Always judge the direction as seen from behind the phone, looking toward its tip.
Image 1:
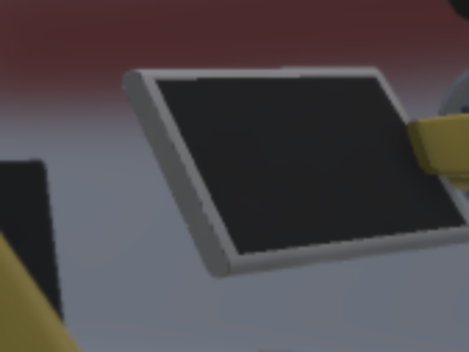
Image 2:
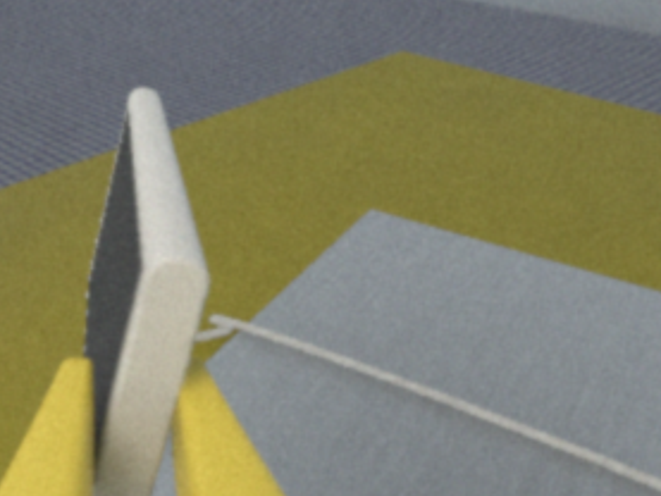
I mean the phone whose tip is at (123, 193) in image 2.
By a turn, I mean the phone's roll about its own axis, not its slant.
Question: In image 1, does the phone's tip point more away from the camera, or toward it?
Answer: toward

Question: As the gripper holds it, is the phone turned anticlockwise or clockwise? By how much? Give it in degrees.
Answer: 13 degrees clockwise
